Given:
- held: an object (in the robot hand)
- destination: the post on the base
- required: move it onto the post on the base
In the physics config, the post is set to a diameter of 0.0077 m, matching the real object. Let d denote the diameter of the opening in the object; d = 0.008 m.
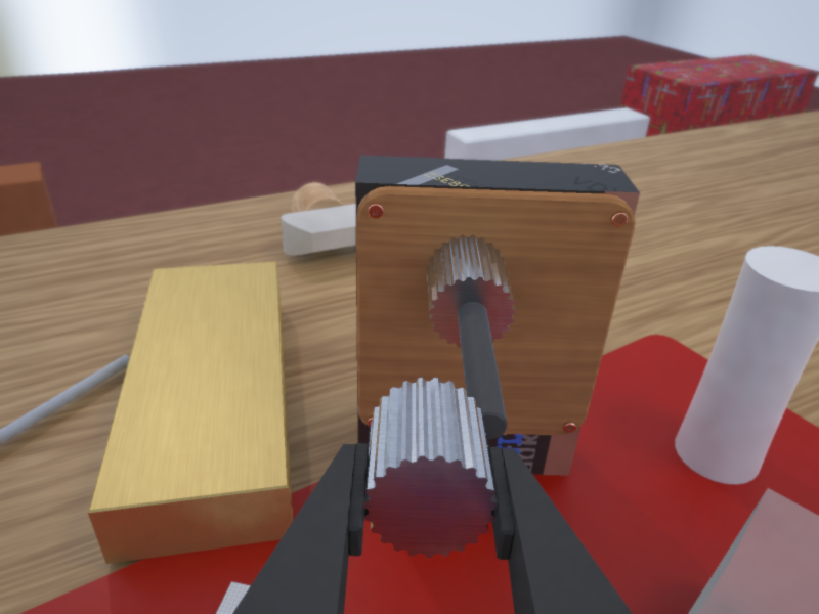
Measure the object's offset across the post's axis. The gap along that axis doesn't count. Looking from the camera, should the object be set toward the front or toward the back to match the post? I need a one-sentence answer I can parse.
It should be set toward the back.
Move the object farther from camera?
Yes
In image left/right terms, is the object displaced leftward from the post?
Yes
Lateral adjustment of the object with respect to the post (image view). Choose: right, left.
Right
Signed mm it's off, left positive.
12.3 mm
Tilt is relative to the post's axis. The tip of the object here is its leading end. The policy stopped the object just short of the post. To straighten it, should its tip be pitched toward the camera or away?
Its tip should be pitched toward the camera.
